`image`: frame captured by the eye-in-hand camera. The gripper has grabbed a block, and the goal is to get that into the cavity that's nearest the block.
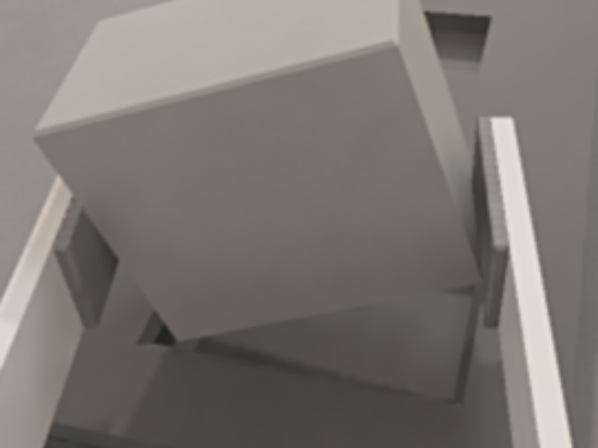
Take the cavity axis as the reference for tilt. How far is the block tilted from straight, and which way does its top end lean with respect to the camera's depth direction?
8 degrees, top end away from the camera
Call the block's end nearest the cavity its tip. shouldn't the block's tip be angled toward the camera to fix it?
no
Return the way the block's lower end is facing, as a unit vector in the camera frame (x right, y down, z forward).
[0.30, 0.78, 0.55]
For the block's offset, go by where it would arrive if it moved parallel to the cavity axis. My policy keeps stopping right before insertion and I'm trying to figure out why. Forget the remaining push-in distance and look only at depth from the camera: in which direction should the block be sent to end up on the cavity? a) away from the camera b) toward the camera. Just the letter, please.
a
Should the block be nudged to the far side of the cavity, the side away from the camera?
Yes
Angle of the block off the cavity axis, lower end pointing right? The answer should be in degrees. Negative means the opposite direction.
+11
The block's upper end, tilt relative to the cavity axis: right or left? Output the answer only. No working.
left
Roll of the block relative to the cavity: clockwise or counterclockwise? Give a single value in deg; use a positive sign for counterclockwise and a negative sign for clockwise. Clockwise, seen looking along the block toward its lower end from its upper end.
+14
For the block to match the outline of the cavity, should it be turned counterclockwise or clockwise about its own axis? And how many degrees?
14 degrees clockwise
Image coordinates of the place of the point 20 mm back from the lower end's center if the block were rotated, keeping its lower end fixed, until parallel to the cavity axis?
(318, 170)
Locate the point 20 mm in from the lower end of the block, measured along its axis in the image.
(293, 166)
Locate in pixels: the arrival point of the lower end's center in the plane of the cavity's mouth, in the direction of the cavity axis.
(340, 286)
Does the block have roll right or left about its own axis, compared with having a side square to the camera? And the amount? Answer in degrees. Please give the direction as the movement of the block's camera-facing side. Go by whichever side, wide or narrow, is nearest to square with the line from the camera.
23 degrees left
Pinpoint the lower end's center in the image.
(333, 246)
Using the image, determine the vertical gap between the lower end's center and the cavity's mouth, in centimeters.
1.2
